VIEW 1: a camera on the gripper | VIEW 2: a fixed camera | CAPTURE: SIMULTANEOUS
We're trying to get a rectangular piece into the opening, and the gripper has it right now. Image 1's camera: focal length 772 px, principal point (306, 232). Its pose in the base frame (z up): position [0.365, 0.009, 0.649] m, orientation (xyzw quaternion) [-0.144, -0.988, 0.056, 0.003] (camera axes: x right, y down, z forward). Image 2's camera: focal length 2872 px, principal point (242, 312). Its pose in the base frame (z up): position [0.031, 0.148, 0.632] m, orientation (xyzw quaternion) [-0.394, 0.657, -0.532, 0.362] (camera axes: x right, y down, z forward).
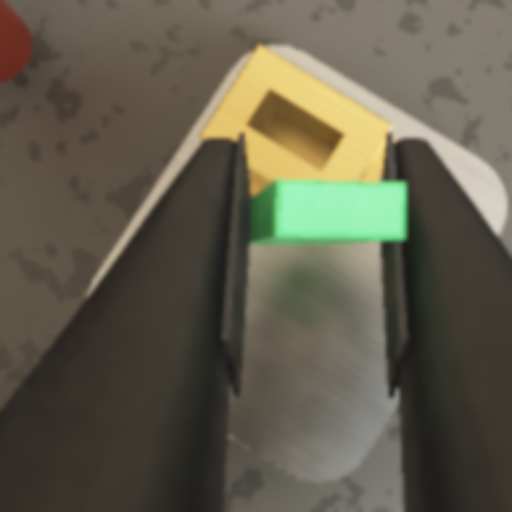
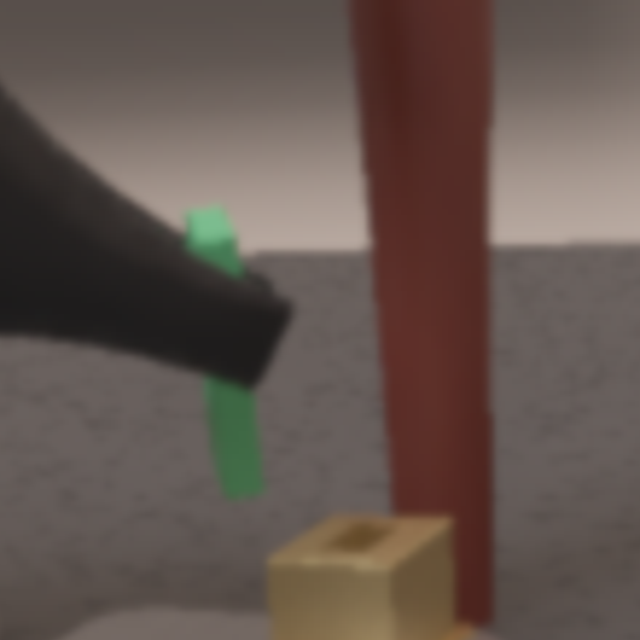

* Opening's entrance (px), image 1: (295, 129)
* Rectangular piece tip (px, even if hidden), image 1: (282, 226)
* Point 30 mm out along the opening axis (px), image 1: (288, 63)
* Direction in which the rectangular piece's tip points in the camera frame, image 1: [-0.18, 0.04, 0.98]
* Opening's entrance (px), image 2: (360, 538)
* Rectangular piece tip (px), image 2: (238, 480)
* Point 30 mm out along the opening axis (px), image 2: (349, 314)
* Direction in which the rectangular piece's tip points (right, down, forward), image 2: [0.10, 0.93, 0.36]
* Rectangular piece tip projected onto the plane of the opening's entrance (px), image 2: (242, 546)
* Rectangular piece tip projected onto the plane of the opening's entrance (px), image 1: (284, 233)
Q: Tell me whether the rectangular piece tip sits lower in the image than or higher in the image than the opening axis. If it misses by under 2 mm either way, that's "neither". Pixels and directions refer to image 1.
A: Lower
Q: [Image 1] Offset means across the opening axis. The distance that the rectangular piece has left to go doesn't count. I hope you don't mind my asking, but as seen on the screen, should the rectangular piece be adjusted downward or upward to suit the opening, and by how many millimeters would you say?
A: Upward, 15.6 mm
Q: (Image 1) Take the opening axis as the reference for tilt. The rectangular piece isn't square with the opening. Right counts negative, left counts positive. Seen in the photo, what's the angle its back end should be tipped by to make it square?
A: 11°
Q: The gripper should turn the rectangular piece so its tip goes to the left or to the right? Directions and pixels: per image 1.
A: So the tip goes to the right.
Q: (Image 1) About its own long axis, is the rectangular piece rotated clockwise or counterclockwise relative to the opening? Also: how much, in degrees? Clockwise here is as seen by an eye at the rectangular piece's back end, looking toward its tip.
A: 32° counterclockwise
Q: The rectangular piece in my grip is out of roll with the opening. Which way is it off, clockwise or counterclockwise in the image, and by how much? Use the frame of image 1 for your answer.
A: Counterclockwise, by 32°.
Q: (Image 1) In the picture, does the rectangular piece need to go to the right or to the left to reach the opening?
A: It needs to go to the right.
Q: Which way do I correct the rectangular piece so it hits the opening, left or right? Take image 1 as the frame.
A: right
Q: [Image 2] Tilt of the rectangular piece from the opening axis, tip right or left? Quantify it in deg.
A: 2° right
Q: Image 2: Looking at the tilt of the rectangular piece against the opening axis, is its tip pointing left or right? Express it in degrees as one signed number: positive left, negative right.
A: -2
